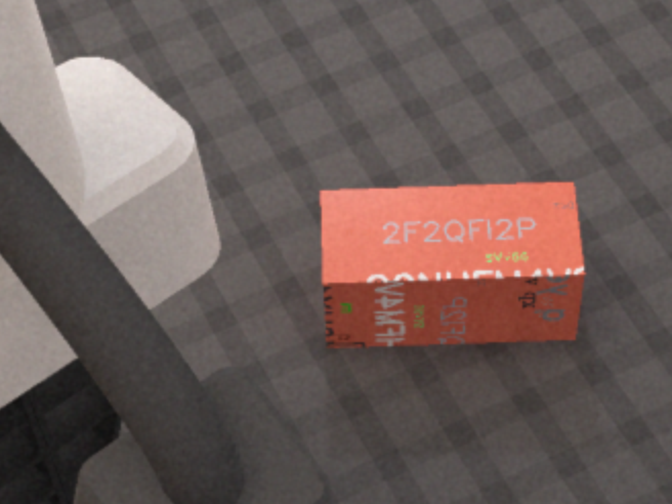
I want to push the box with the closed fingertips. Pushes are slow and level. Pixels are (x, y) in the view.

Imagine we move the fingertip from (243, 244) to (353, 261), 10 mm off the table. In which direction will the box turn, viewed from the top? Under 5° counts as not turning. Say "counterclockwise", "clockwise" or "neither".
neither
